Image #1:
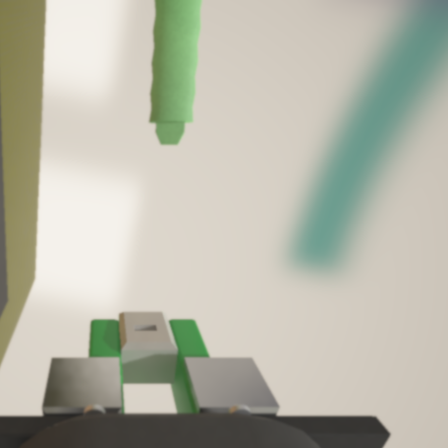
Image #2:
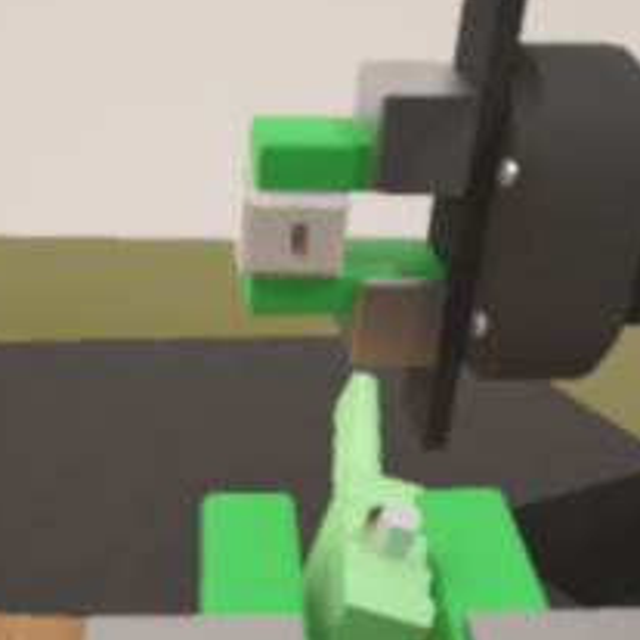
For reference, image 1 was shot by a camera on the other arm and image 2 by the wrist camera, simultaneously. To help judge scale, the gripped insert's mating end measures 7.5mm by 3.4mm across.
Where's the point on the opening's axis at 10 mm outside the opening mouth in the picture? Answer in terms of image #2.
[304, 262]
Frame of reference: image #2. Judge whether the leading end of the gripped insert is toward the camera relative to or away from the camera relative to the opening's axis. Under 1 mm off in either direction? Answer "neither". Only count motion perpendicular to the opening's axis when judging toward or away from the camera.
toward
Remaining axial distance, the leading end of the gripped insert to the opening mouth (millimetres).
60 mm
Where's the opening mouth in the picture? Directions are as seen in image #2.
[299, 241]
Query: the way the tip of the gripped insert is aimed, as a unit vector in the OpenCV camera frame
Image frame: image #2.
[0.13, -0.47, 0.87]
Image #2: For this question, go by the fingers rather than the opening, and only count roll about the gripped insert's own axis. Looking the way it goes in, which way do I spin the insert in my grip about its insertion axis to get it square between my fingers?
Counterclockwise
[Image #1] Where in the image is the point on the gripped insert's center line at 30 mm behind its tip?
[177, 12]
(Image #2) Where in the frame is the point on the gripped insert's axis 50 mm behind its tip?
[357, 617]
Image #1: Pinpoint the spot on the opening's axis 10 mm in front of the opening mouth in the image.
[146, 302]
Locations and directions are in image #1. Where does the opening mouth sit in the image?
[145, 327]
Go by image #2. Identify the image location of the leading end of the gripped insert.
[356, 386]
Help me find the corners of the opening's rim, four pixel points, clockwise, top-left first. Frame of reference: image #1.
[133, 324], [155, 324], [157, 330], [134, 330]
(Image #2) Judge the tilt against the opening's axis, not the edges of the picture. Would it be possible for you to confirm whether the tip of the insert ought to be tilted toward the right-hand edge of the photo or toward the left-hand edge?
It ought to be tilted toward the left-hand edge.
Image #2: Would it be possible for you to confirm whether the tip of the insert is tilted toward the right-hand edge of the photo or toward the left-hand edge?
It is tilted toward the right-hand edge.
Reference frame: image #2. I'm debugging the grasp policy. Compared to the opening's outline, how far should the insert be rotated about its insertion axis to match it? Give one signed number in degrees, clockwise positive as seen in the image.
-13°
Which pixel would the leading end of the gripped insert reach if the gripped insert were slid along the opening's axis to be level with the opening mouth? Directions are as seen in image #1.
[155, 333]
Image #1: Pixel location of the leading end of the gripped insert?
[169, 144]
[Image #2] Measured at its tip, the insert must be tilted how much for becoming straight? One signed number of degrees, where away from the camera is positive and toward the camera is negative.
-3°
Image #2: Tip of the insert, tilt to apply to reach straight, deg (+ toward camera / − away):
3°
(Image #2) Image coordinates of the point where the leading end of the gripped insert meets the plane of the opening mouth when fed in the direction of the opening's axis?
[316, 228]
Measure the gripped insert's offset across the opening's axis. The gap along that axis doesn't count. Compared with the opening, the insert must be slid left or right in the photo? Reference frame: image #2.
Left
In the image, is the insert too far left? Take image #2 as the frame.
No
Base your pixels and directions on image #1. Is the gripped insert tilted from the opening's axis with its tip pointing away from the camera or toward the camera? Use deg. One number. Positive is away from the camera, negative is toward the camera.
-8
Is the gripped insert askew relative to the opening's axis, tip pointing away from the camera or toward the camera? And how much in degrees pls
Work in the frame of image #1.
toward, 8°
